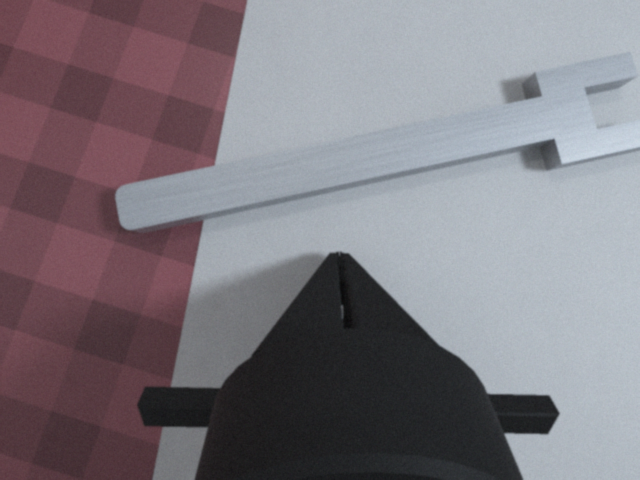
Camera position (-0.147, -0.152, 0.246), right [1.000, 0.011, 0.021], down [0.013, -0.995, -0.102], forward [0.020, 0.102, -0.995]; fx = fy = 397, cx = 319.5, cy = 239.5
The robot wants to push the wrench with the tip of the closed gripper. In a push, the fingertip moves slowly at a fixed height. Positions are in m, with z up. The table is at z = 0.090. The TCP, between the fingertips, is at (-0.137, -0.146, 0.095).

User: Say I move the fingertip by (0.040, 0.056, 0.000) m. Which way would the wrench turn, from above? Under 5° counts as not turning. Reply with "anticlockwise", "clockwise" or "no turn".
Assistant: no turn

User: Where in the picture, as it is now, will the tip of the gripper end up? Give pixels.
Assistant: (440, 123)

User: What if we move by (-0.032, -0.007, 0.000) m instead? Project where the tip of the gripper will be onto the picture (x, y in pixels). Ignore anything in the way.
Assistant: (253, 280)

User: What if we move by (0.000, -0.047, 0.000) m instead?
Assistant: (337, 392)
